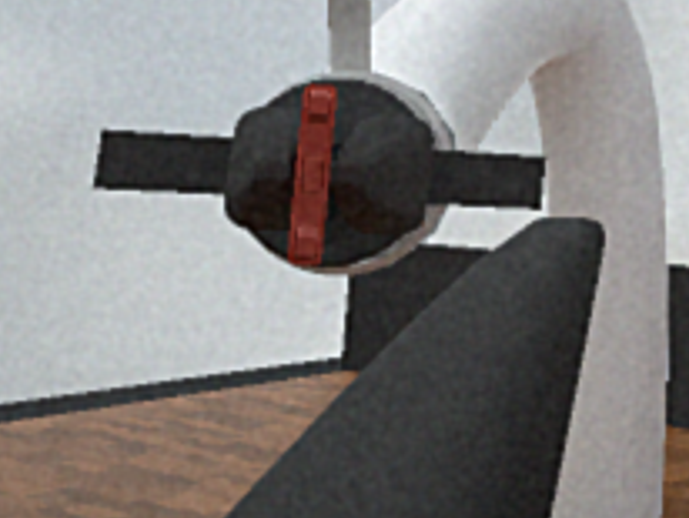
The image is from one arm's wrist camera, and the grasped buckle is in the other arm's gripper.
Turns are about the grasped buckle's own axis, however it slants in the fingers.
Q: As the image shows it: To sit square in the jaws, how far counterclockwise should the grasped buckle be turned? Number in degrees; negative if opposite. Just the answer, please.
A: -2
